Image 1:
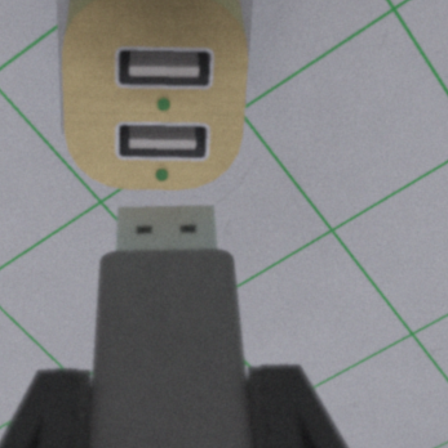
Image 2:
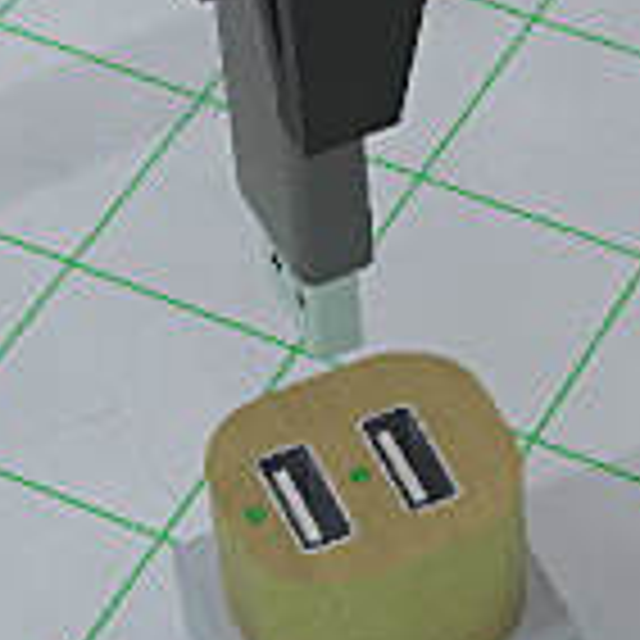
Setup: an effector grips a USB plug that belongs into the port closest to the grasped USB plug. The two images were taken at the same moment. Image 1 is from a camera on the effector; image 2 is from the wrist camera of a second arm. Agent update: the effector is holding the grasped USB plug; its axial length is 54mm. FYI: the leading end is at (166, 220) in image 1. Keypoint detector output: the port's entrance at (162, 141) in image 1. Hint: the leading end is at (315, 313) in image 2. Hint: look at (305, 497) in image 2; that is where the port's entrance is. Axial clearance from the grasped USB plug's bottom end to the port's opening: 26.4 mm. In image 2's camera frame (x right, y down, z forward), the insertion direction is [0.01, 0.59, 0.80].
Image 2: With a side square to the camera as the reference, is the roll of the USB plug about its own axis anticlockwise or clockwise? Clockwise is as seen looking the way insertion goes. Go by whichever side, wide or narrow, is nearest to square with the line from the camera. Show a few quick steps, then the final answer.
Across its leading end, its midline runs from (293, 321) to (336, 304)
Square to the camera, that would run from (291, 315) to (339, 310)
So it's rolled about 21° anticlockwise
=> Anticlockwise

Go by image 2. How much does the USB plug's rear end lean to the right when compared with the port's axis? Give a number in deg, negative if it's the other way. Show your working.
Leading end at (315, 313)
20 mm back along its center line: (299, 162)
If it were straight, that would be at (299, 162)
The difference has a component of 0.0 px to the left
At about 11.34 px/mm, that's 0.0 / 11.34 = 0.0 mm
Its rear end leans asin(0.0 / 20) = 0° that way
=> 0

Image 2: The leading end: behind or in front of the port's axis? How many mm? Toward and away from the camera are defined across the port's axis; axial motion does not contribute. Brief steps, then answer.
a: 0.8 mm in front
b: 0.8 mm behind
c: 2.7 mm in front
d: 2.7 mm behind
Image 2: leading end at (315, 313), port at (305, 497)
Image 1: leading end at (166, 220), port at (162, 141)
Let g be the gap along the axis, d the offset away from image 2's camera, and s the offset to the right in image 2
s ≈ 2.9 mm
In image 2 it looks 17.0 mm out along the axis: 0.62 g + 0.78 d - 0.01 s = 17.0
In image 1 it looks 0.3 mm across the axis (right is positive): -0.94 d + 0.35 s = 0.3
Solving: g = 26.5 mm, d = 0.8 mm
=> b

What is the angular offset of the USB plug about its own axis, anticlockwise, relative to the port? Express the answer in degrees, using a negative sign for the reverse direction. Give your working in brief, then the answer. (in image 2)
Across its leading end, its midline runs from (293, 321) to (336, 304)
Matched to the port, that would run from (292, 321) to (337, 305)
So it's rolled about 2° anticlockwise
=> 2

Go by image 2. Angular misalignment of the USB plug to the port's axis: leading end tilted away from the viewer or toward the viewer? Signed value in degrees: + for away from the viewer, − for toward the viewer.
0

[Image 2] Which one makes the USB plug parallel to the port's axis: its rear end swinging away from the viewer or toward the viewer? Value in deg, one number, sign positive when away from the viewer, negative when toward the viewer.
0
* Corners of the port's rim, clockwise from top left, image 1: (118, 124), (207, 125), (205, 158), (118, 156)
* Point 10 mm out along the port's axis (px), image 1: (163, 175)
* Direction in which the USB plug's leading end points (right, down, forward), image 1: [-0.01, -0.61, 0.80]
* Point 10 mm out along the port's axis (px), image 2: (297, 433)
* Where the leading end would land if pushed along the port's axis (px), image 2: (333, 488)
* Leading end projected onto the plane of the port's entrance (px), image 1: (164, 122)
